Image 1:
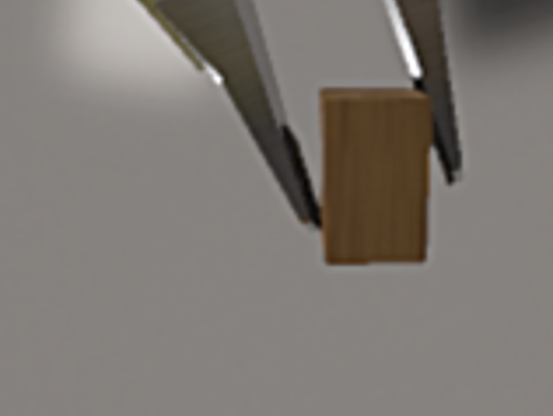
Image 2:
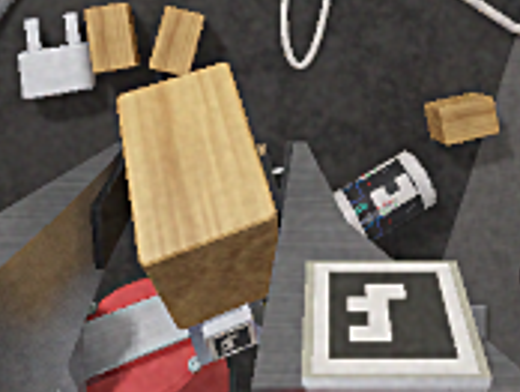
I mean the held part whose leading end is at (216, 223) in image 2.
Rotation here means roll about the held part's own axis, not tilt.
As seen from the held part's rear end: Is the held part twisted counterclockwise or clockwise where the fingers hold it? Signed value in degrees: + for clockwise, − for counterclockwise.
-20
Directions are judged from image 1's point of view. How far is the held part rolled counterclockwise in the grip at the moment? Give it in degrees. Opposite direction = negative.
-20
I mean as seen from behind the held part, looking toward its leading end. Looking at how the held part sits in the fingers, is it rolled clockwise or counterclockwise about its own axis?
counterclockwise
